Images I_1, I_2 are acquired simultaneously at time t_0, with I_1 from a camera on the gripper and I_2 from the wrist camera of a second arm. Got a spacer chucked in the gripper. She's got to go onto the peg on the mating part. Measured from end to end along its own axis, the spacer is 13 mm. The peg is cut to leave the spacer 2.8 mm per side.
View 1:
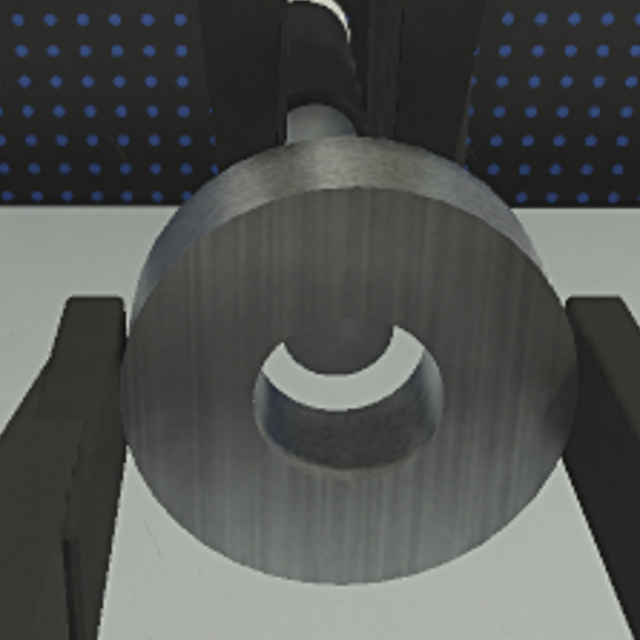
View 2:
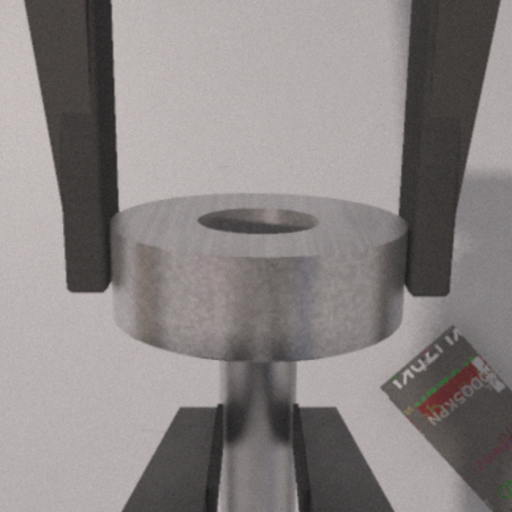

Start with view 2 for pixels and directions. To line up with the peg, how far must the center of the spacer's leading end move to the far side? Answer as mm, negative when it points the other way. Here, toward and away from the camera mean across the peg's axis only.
0.7
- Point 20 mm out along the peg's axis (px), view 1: (353, 452)
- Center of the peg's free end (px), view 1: (337, 329)
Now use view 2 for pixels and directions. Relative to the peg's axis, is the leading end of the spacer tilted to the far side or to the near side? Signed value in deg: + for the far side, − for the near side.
4.7
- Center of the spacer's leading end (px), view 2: (257, 312)
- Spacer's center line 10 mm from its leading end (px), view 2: (258, 241)
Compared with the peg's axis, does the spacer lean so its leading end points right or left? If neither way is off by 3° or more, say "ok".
ok
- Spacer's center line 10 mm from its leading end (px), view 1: (346, 386)
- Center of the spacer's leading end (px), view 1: (339, 335)
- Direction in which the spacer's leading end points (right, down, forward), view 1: [0.00, -0.48, 0.88]
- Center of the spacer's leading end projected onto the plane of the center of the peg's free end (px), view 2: (257, 327)
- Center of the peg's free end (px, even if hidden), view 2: (258, 326)
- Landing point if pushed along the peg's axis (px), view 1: (338, 323)
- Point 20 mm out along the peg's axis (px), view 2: (258, 181)
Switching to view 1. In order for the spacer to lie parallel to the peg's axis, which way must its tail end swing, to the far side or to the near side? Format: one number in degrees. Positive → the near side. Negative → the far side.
-4.8
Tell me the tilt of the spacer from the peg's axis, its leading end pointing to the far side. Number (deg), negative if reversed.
4.8
